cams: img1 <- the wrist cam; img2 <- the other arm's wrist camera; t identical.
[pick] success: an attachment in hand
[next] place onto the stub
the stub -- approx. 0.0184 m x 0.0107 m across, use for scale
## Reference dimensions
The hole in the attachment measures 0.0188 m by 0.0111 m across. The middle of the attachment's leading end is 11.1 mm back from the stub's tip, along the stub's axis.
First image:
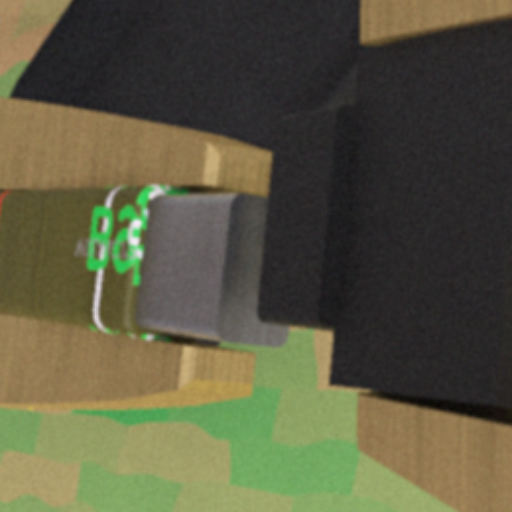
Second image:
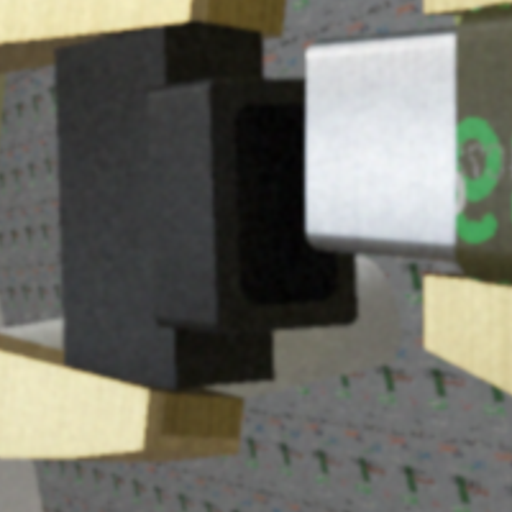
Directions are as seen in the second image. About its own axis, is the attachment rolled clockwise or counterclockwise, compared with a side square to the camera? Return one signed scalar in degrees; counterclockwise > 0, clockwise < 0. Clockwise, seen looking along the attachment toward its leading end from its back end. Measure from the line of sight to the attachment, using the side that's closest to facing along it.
0
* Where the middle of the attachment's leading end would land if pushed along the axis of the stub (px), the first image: [266, 226]
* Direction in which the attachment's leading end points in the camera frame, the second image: [0.43, -0.04, -0.90]
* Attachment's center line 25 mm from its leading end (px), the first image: [477, 218]
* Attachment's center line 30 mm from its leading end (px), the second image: [129, 207]
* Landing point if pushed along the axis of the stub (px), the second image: [358, 207]
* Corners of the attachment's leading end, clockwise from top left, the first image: [274, 115], [385, 138], [367, 336], [254, 321]

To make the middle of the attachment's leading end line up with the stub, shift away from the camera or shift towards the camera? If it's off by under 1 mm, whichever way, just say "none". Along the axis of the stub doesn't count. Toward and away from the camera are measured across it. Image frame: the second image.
none
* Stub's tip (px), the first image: [260, 270]

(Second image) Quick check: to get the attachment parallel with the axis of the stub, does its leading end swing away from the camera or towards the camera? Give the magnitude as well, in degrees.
0°
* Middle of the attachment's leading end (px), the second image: [286, 203]
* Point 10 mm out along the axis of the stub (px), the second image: [292, 144]
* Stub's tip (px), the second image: [357, 144]
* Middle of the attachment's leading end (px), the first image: [321, 227]

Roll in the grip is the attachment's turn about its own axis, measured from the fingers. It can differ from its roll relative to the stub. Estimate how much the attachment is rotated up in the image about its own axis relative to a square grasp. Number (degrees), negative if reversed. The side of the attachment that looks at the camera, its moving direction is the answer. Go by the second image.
-8
